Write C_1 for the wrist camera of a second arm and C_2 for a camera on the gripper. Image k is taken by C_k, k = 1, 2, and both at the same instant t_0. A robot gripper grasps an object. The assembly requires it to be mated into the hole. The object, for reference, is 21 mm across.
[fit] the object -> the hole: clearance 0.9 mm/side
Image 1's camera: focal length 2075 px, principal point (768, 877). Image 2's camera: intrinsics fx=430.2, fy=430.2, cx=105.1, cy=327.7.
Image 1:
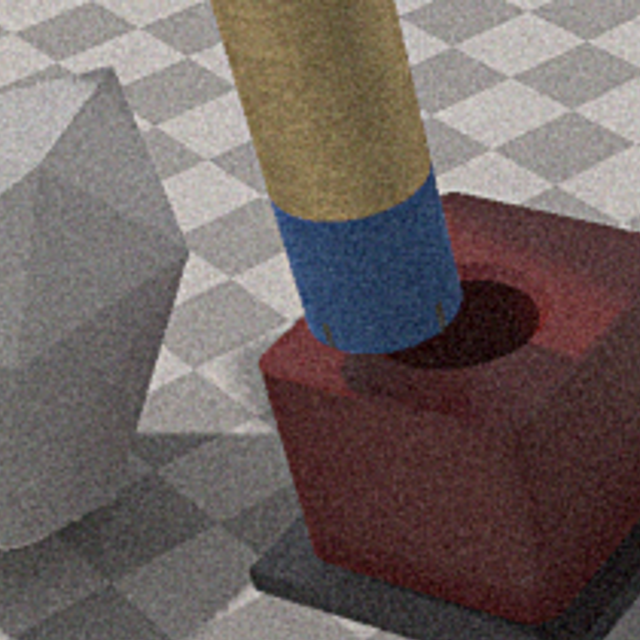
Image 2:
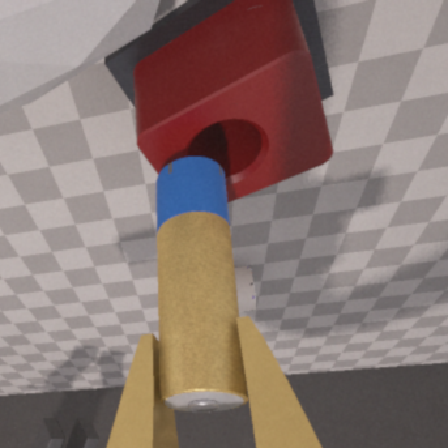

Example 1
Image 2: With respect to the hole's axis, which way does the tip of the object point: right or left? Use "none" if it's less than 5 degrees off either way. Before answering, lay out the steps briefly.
Tip at (189, 181)
50 mm back along its center line: (198, 328)
If it were straight, that would be at (206, 325)
The difference has a component of 8.0 px left
At about 3.91 px/mm, that's 8.0 / 3.91 = 2.0 mm
Its back end leans asin(2.0 / 50) = 2° that way, so its tip points right
Final answer: none
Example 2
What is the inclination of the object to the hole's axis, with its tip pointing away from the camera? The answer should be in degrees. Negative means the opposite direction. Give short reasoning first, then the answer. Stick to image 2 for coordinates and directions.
If it were straight, the object would be seen about 46° from end-on
It's seen about 47° from end-on
Its back end leans 47 - 46 = 1° away from the camera, so its tip points toward the camera
Final answer: -1
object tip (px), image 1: (384, 307)
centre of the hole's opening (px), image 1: (456, 314)
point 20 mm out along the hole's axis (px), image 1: (429, 183)
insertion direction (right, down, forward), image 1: [0.07, 0.66, 0.75]
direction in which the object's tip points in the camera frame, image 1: [0.08, 0.63, 0.77]
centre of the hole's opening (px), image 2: (224, 155)
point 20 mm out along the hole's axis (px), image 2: (232, 205)
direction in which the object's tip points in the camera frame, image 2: [0.03, -0.91, 0.41]
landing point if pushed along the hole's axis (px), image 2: (187, 164)
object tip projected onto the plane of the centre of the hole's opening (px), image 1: (395, 353)
